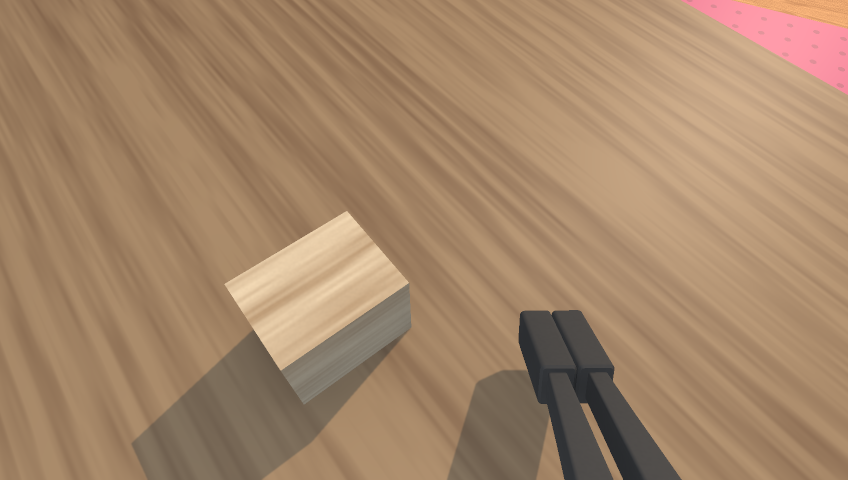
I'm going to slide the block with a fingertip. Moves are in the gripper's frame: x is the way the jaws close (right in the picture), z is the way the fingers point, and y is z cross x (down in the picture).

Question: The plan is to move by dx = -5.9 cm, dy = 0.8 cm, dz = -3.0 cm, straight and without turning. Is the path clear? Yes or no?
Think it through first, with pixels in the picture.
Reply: Path of the gripper's tip: [549, 326] to [279, 441]
Height above the table: 0.8 cm to 1.9 cm
Nothing is in the way.
Answer: Yes

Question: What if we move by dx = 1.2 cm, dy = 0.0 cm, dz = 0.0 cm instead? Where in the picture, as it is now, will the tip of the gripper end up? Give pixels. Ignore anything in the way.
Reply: [598, 326]

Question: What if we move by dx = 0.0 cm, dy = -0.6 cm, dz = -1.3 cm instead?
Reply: [565, 332]
